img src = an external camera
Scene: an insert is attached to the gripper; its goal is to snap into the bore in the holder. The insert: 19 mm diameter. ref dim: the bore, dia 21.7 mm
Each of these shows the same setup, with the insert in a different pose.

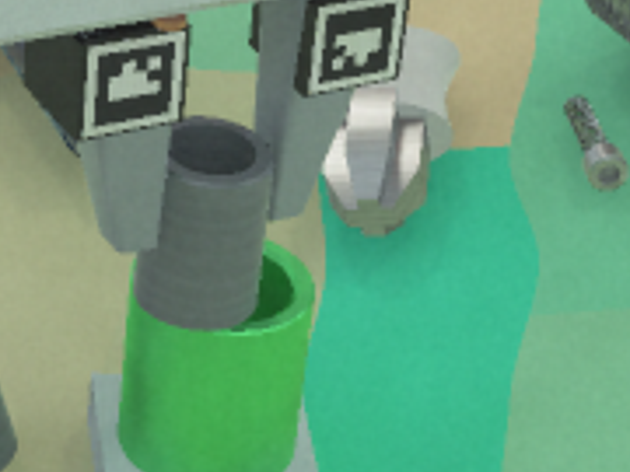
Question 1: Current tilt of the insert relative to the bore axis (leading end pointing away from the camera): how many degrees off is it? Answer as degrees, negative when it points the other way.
0

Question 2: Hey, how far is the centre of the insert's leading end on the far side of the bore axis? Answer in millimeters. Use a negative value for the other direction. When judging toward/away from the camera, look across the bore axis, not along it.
-5

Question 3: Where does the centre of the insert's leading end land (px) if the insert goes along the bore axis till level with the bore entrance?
[195, 295]

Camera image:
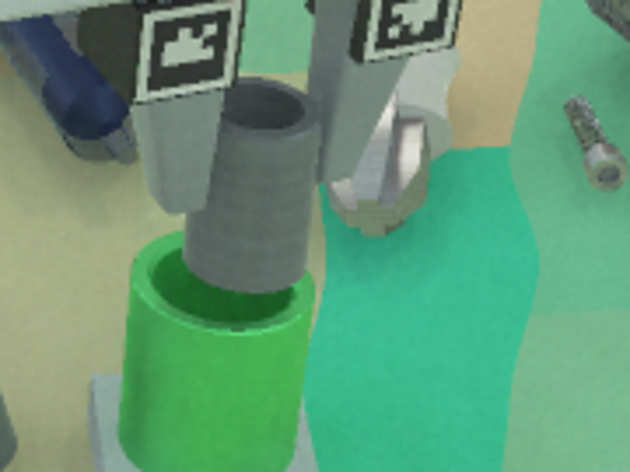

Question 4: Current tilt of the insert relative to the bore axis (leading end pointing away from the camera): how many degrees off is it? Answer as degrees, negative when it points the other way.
-3

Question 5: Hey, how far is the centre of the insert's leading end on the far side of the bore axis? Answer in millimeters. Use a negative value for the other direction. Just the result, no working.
-5

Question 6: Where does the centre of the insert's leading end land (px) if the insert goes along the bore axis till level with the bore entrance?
[240, 300]

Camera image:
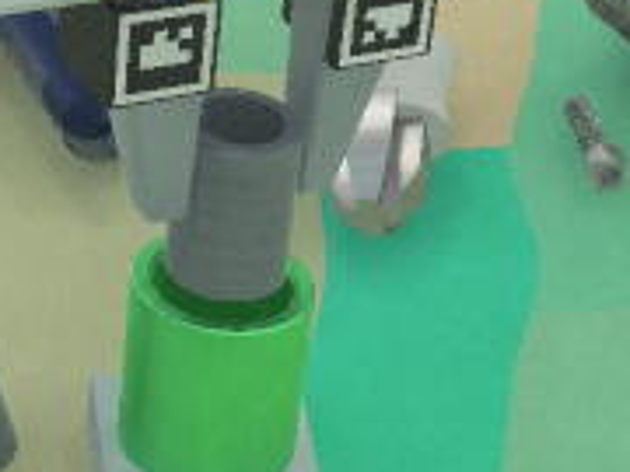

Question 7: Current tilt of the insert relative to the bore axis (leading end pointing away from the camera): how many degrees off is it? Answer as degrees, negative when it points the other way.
0

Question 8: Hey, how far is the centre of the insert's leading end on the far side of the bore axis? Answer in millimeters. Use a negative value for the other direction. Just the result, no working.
0

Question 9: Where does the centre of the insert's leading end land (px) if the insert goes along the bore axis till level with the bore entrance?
[224, 278]

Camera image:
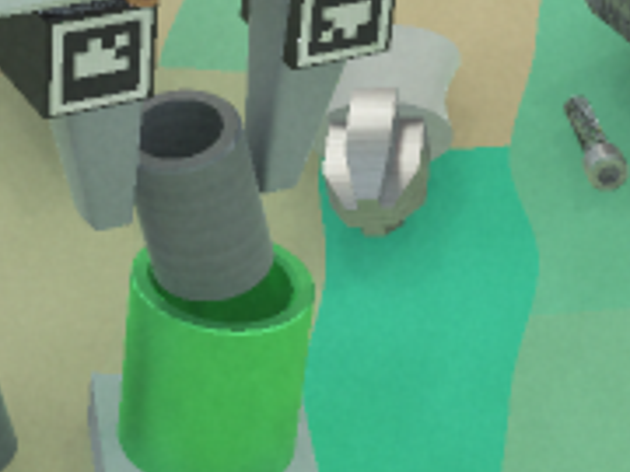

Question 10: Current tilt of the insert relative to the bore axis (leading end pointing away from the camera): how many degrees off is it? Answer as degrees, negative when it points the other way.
9

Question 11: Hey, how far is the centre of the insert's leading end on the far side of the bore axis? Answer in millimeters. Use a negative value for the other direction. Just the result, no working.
1

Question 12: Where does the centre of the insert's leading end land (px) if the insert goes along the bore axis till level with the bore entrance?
[211, 274]

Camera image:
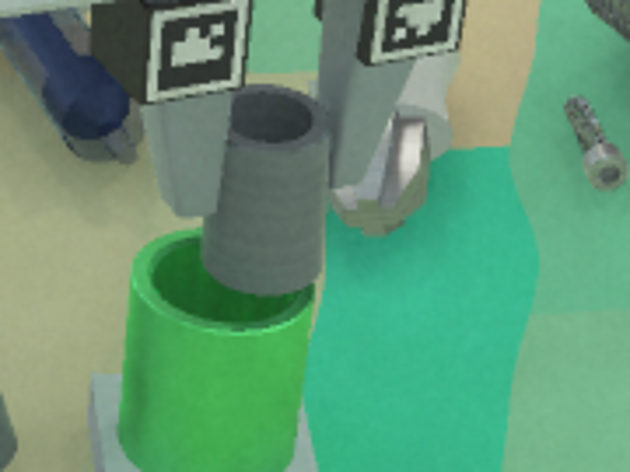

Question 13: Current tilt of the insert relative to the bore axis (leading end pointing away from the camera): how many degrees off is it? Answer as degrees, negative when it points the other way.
2

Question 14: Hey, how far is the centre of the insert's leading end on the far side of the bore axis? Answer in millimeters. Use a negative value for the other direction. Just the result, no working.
4

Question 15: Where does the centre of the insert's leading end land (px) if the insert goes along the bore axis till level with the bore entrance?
[261, 268]

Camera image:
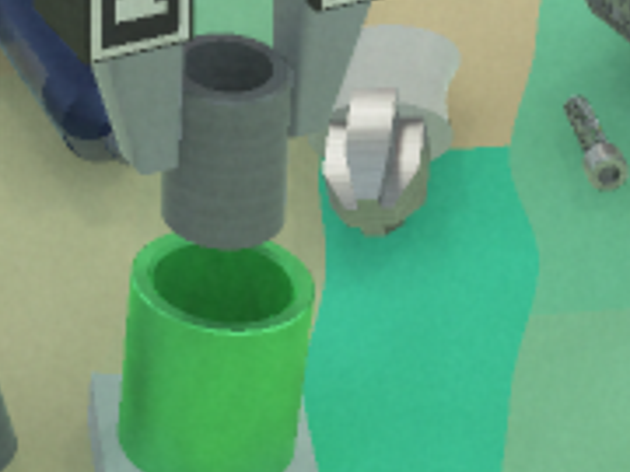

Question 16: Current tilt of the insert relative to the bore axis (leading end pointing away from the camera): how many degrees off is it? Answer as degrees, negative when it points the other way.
2

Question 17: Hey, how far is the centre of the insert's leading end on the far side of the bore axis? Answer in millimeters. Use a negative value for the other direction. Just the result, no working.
2

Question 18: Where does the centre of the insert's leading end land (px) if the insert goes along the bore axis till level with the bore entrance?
[217, 270]
